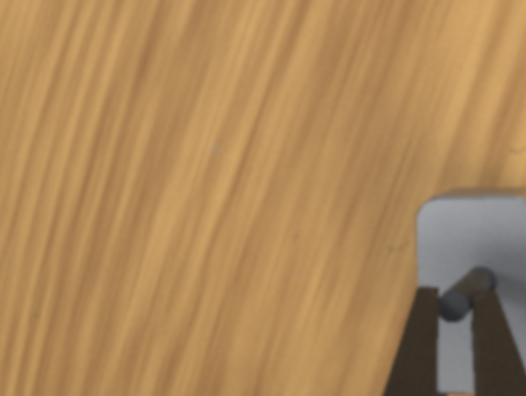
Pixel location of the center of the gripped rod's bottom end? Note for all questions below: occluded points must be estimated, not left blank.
(476, 282)

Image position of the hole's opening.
(480, 282)

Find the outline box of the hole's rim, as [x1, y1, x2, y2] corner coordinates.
[464, 266, 497, 298]

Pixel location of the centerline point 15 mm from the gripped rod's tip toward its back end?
(465, 293)

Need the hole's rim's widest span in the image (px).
33

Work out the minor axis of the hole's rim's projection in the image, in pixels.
32

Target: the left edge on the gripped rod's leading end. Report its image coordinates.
(463, 282)

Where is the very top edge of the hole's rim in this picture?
(481, 266)

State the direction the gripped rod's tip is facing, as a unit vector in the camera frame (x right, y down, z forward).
[0.18, 0.08, 0.98]

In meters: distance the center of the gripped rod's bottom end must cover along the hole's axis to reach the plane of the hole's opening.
Can't tell exactly from nearly end-on: roughly 0.0000 to 0.0130 m. A look from the side would help.

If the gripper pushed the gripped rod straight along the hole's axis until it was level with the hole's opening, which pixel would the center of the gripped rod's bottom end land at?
(481, 275)

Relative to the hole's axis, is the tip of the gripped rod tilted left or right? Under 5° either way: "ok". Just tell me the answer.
ok

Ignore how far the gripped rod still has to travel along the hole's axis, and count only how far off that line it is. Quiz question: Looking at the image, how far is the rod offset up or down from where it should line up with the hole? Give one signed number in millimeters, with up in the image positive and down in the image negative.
+1.2 mm

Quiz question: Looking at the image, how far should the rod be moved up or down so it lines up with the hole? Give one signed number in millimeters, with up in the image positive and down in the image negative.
-1.2 mm

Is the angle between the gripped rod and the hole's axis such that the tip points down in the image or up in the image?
Down

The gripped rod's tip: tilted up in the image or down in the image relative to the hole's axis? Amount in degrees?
3° down
